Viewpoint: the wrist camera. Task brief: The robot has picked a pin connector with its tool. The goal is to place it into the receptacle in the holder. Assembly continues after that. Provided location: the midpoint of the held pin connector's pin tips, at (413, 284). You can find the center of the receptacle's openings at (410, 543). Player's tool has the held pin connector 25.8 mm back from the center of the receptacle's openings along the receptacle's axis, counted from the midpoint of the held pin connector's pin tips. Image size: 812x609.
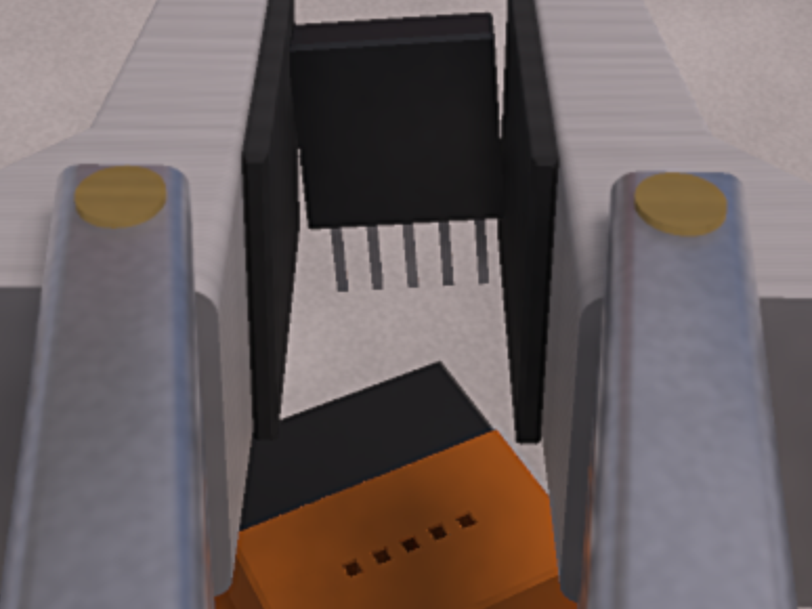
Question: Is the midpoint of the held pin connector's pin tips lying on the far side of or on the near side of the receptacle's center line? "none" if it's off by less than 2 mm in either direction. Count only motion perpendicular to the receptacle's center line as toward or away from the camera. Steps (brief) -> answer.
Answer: Tip at (413, 284), receptacle at (410, 543)
Gap along the axis ≈ 25.8 mm
Pushed straight in, it lands at (408, 544)
Its miss has a component of 0.7 px to the near side
Scale that way ≈ 10.33 px/mm
Offset = 0.7 / 10.33 = 0.1 mm
So: none

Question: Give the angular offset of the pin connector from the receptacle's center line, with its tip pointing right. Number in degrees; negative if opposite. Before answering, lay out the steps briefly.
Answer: Tip at (413, 284)
20 mm back along its center line: (391, 38)
If it were straight, that would be at (417, 43)
The difference has a component of 25.8 px left
At about 15.03 px/mm, that's 25.8 / 15.03 = 1.7 mm
Its back end leans asin(1.7 / 20) = 5° that way, so its tip points right
So: 5

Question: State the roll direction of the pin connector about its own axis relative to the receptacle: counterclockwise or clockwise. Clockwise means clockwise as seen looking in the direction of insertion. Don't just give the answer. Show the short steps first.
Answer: Across its tip, its midline runs from (337, 288) to (489, 280)
Matched to the receptacle, that would run from (345, 311) to (478, 258)
So it's rolled about 28° clockwise
So: Clockwise

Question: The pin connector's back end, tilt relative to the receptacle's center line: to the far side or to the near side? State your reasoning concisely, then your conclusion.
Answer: Tip at (413, 284)
20 mm back along its center line: (391, 38)
If it were straight, that would be at (417, 43)
The difference has a component of 6.2 px to the far side
At about 7.69 px/mm, that's 6.2 / 7.69 = 0.8 mm
Its back end leans asin(0.8 / 20) = 2° that way, so its tip points to the near side
So: Far side
